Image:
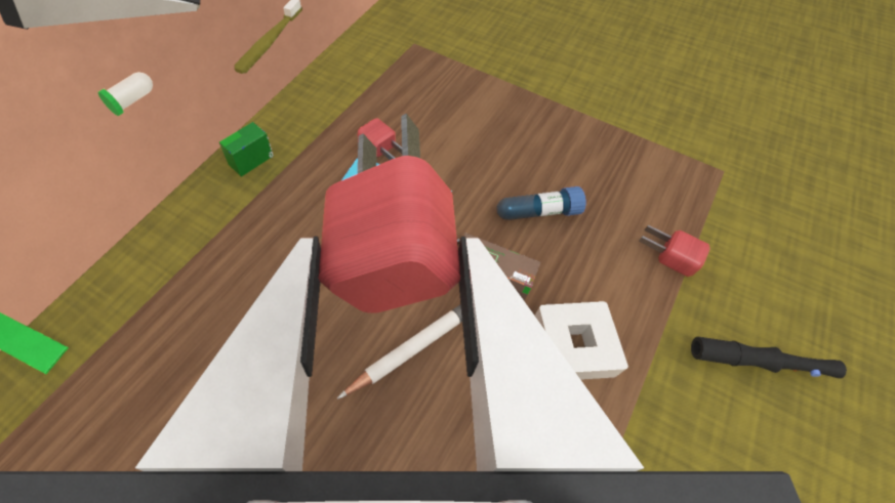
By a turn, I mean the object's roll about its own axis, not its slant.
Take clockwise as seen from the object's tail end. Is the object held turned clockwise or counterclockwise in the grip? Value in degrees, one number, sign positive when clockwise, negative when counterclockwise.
-32

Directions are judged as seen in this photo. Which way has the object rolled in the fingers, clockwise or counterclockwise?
Counterclockwise

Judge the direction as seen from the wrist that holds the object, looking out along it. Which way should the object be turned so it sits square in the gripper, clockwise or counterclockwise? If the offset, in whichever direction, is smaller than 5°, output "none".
Clockwise

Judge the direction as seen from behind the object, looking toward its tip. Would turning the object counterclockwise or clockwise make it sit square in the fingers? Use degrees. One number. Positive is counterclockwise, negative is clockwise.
-32
